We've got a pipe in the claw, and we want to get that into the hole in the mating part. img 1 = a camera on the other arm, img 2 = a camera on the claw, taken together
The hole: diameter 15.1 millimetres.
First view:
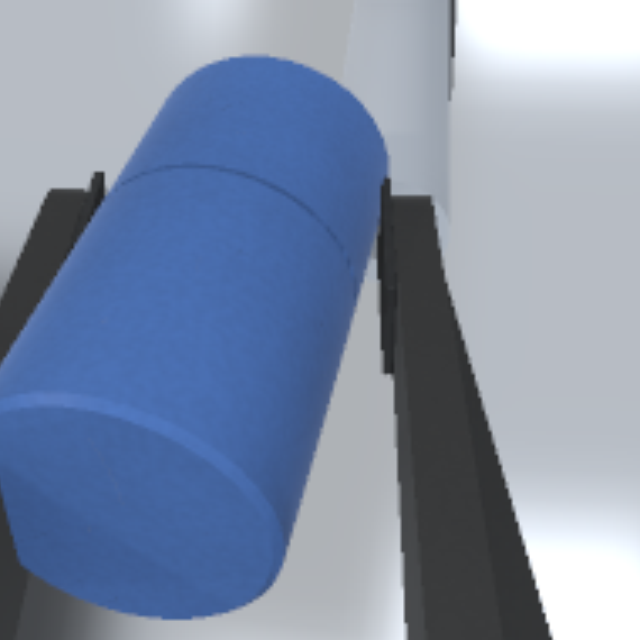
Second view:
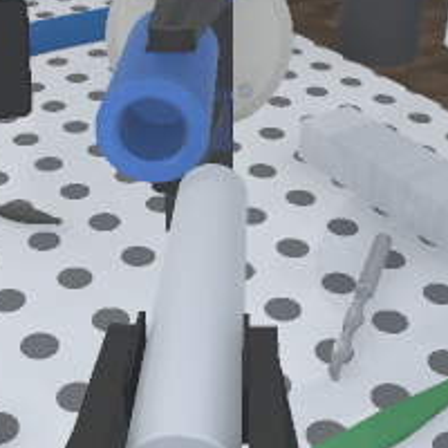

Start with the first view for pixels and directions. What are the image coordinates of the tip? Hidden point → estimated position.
(384, 233)
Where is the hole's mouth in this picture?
(271, 159)
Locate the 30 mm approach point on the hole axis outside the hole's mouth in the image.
(326, 31)
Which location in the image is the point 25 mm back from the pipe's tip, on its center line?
(393, 118)
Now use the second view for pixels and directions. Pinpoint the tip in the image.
(212, 195)
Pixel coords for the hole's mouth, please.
(151, 133)
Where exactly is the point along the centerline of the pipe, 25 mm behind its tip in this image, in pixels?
(205, 254)
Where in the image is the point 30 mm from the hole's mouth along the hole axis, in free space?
(133, 208)
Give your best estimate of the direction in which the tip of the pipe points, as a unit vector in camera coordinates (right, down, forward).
[-0.02, -0.31, 0.95]
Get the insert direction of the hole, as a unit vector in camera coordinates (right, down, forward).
[-0.02, -0.41, 0.91]
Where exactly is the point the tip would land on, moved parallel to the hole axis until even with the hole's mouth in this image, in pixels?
(213, 179)
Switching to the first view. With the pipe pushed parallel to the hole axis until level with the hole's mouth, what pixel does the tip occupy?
(374, 270)
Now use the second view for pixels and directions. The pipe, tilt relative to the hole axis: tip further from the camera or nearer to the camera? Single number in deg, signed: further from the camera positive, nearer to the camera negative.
6
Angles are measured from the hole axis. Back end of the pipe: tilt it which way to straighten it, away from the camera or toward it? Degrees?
Away from the camera, 6°
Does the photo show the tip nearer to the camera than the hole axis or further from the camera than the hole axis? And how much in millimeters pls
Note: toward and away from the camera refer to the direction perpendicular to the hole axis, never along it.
9 mm further
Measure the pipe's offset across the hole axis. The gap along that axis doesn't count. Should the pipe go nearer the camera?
Yes
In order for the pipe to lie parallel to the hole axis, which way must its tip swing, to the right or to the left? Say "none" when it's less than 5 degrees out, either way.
none
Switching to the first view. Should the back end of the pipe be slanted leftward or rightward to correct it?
It should be slanted rightward.
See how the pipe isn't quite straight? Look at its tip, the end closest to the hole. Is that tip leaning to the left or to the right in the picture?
Right
